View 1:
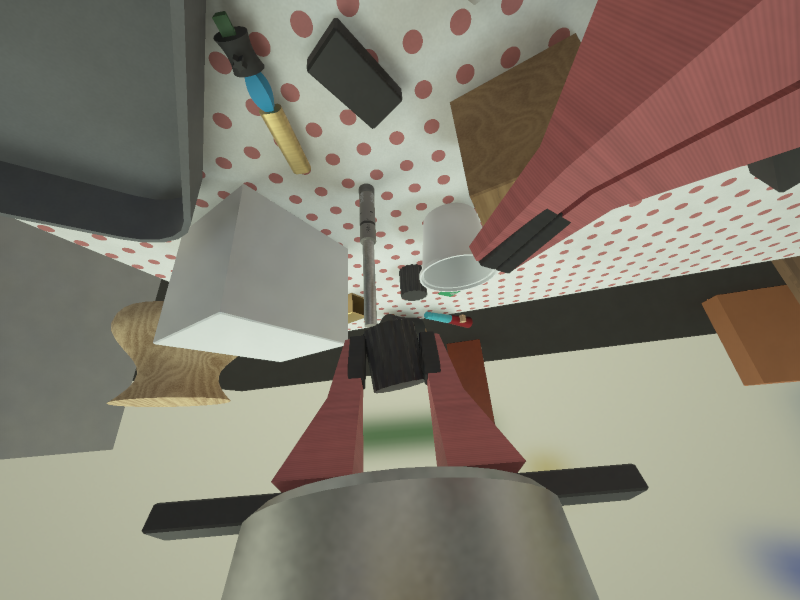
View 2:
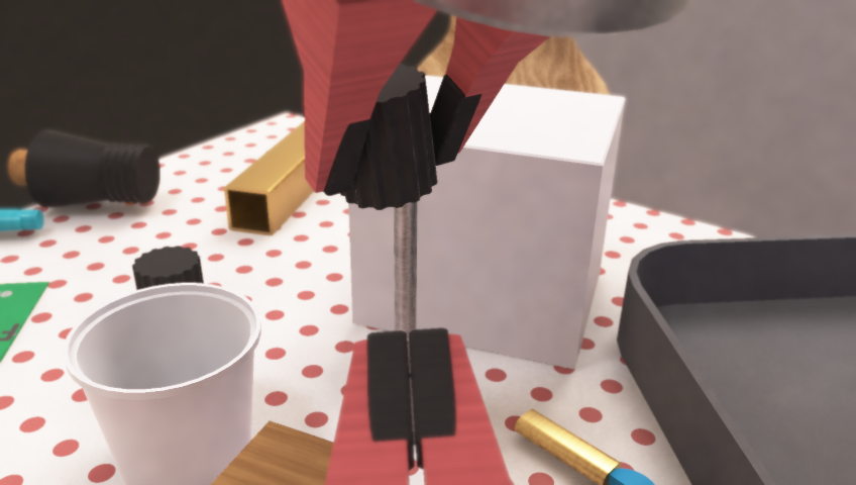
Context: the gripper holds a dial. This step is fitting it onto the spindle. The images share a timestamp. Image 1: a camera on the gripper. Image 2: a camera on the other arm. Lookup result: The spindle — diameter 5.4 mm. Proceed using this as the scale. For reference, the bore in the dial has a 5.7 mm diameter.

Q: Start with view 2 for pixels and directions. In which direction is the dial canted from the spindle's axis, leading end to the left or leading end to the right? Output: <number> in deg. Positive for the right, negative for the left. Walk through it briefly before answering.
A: Leading end at [388, 184]
10 mm back along its center line: [382, 141]
If it were straight, that would be at [388, 139]
The difference has a component of 6.1 px to the left
At about 4.91 px/mm, that's 6.1 / 4.91 = 1.2 mm
Its tail end leans asin(1.2 / 10) = 7° that way, so its leading end points to the right
=> 7

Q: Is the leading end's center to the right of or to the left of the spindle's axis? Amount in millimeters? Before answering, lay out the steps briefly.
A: Leading end at [388, 184], spindle at [405, 183]
Gap along the axis ≈ 3.1 mm
Pushed straight on, it lands at [388, 197]
Its miss has a component of 16.9 px to the left
Scale that way ≈ 4.6 px/mm
Offset = 16.9 / 4.6 = 3.7 mm
=> Left, 3.7 mm

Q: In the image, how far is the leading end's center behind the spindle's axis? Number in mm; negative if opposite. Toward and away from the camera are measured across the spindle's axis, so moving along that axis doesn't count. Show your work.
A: View 2: leading end at [388, 184], spindle at [405, 183]
View 1: leading end at [388, 329], spindle at [370, 326]
Let g be the gap along the axis, d the offset away from view 2's camera, and s the offset to the right in view 2
s ≈ -3.7 mm
In view 2 it looks -0.2 mm out along the axis: 0.92 g + 0.4 d = -0.2
In view 1 it looks 7.1 mm across the axis (right is positive): -0.52 d - 0.85 s = 7.1
Solving: g = 3.1 mm, d = -7.6 mm
=> -7.6

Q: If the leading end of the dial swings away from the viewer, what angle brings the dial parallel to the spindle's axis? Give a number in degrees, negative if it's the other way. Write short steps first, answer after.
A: Leading end at [388, 184]
10 mm back along its center line: [382, 141]
If it were straight, that would be at [388, 139]
The difference has a component of 1.6 px toward the viewer
At about 1.73 px/mm, that's 1.6 / 1.73 = 0.9 mm
Its tail end leans asin(0.9 / 10) = 5° that way, so its leading end points away from the viewer
=> -5

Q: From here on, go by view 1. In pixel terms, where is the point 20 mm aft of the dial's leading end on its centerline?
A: [399, 379]

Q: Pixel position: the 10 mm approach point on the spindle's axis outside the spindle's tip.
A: [371, 349]

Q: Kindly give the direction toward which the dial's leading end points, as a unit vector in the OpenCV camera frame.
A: [-0.22, -0.90, 0.38]

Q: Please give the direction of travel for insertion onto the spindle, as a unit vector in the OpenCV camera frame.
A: [-0.07, -0.92, 0.39]

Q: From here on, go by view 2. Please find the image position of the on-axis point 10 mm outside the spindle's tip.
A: [405, 140]

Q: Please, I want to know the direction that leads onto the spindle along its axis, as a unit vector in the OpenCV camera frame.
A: [-0.02, 0.88, 0.47]

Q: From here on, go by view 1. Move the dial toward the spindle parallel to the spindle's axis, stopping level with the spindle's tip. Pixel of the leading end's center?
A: [388, 321]

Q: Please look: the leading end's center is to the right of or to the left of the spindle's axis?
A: Right

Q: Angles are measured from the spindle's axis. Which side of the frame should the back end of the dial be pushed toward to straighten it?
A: Left

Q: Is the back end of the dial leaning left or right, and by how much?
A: Right, 9°
